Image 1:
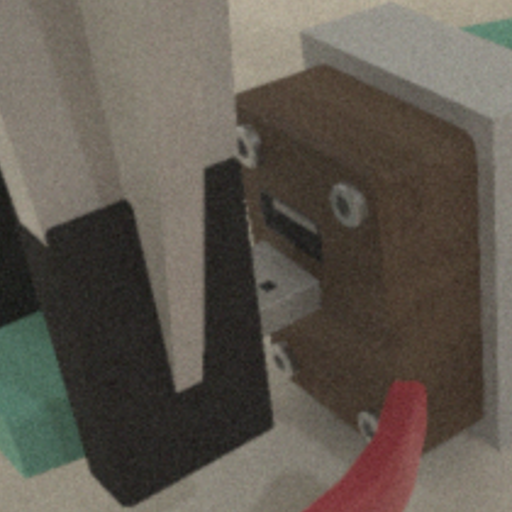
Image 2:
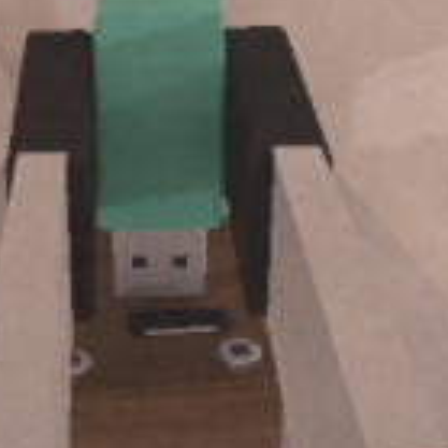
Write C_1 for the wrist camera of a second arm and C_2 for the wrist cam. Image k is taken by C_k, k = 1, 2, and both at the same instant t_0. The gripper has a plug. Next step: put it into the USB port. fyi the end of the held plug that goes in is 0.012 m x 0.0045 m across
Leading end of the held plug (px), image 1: (293, 273)
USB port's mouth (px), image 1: (290, 224)
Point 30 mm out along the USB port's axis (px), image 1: (74, 317)
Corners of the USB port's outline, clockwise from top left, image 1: (260, 190), (316, 225), (320, 259), (265, 223)
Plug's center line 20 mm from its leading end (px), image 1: (158, 337)
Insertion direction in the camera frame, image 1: [0.72, -0.44, 0.53]
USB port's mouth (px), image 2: (180, 322)
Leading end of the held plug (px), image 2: (159, 288)
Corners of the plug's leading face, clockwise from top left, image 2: (114, 280), (202, 278), (205, 296), (114, 298)
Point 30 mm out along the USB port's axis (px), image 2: (185, 118)
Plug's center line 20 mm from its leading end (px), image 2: (158, 157)
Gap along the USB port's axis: 1.8 mm
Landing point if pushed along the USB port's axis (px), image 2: (159, 299)
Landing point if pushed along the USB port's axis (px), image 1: (305, 268)
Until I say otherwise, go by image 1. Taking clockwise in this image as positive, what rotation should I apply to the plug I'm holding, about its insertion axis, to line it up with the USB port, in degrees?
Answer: -5°
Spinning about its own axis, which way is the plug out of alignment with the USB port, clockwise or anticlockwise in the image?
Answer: It's out clockwise.
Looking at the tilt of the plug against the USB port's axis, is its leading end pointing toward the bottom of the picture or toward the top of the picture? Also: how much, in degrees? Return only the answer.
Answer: 1° up
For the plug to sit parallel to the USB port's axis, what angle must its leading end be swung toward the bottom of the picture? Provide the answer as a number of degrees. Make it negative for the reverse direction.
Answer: 1
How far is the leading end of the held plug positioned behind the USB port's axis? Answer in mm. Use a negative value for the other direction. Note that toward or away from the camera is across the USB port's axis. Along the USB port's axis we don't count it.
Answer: 1.5
